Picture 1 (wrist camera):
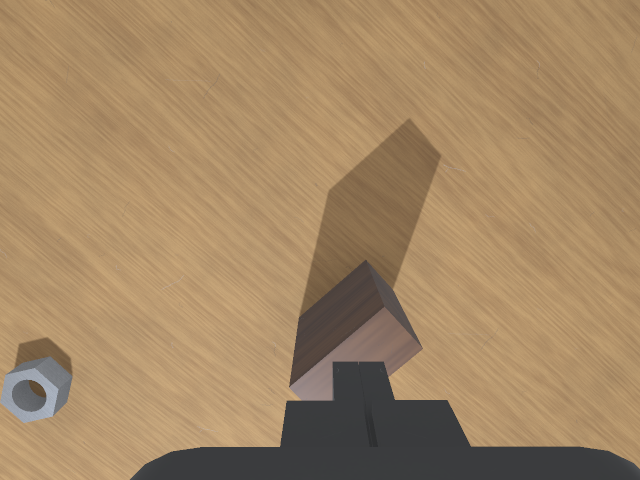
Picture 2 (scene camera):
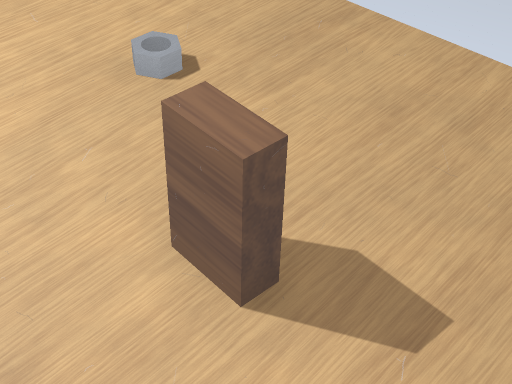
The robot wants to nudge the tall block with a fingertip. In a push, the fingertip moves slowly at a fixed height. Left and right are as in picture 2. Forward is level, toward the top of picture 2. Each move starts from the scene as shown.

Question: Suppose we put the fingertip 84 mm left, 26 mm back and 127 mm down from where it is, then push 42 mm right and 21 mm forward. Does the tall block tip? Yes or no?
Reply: Yes

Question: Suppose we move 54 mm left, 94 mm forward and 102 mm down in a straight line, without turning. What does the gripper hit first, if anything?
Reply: Nothing
